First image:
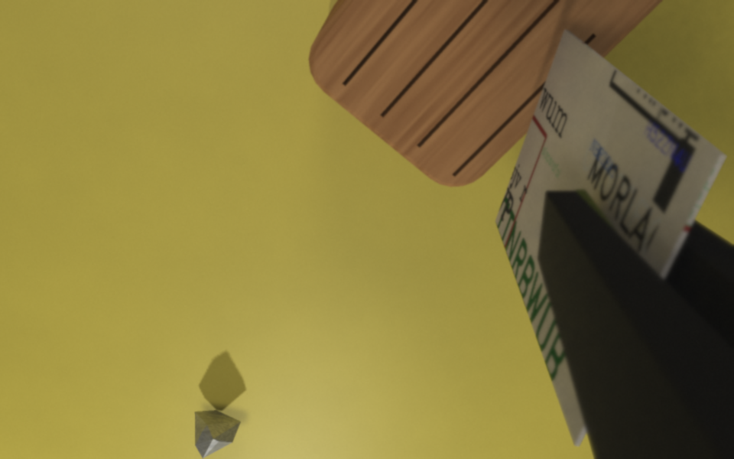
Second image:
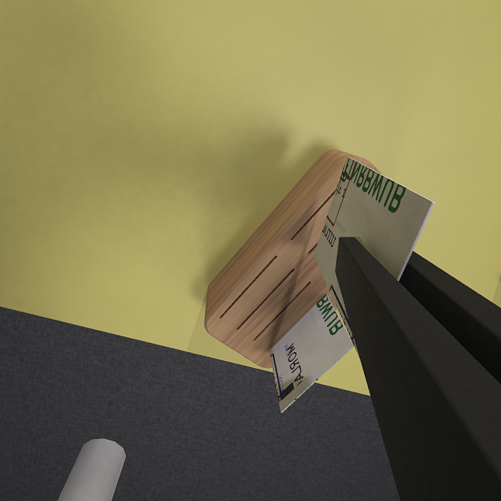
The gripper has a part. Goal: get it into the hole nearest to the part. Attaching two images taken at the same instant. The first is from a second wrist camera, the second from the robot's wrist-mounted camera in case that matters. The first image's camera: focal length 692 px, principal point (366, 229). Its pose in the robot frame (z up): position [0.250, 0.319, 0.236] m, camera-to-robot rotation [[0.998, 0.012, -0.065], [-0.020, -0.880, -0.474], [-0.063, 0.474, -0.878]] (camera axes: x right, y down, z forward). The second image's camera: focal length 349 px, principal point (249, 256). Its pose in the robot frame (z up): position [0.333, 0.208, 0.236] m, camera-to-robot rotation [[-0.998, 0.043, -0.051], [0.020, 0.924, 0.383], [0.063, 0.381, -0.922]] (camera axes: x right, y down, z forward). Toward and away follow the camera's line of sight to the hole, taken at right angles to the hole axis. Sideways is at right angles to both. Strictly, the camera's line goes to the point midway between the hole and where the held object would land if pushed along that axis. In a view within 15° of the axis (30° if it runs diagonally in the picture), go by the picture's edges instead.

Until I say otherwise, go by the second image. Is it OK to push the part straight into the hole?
No. Swing the part's rear end 3° right, pivoting on its tip. Roll it 26° clockwise, as seen from its rear end. Shift the part 1 mm right and 1 mm down in the image. Then guide it straight in.
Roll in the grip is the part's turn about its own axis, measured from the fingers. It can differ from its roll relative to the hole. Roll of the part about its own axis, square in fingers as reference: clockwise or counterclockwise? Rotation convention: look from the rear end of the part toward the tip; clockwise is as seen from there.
clockwise
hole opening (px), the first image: (520, 109)
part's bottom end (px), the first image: (529, 131)
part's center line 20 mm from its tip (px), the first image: (545, 159)
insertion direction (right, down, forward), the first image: [0.06, -0.47, 0.88]
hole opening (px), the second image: (323, 204)
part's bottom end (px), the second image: (330, 208)
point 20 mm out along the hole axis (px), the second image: (333, 213)
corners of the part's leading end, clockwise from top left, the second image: (345, 159), (347, 159), (315, 252), (314, 252)
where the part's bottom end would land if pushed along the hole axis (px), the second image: (322, 202)
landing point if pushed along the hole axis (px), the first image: (521, 113)
